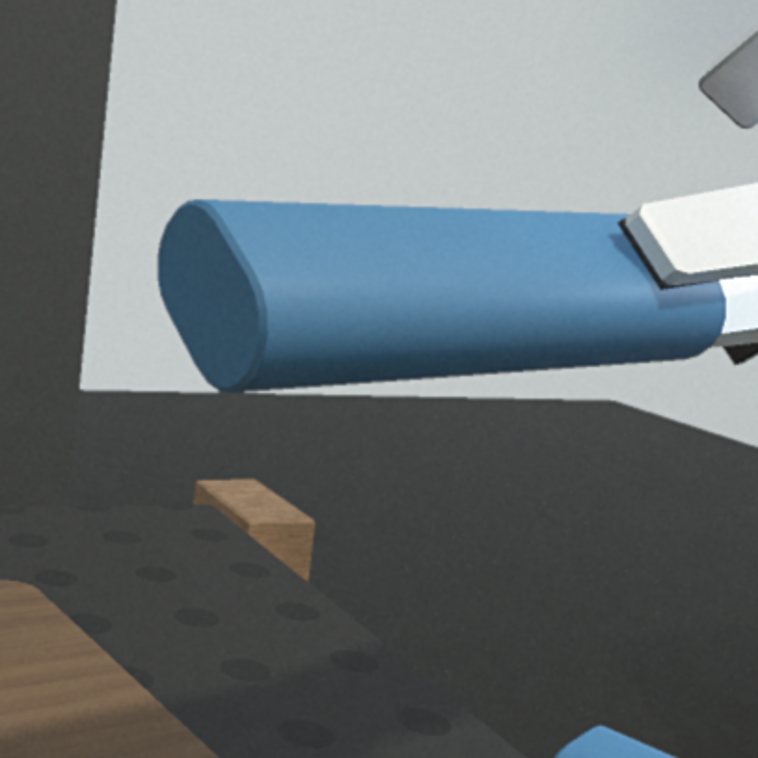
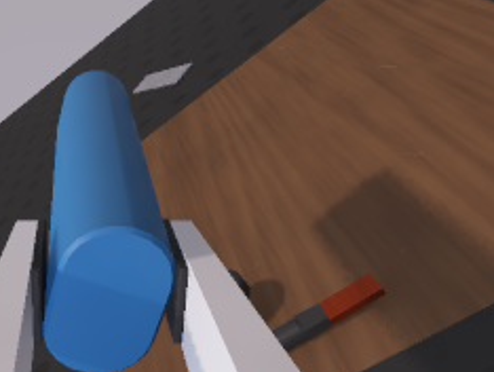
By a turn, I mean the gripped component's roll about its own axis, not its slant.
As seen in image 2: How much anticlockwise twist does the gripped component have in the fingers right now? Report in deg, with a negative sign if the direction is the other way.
-13
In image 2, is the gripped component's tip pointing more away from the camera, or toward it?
away
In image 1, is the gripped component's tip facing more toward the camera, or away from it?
toward
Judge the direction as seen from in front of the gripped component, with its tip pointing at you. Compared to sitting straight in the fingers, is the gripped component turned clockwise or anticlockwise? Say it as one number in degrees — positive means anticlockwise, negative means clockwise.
13
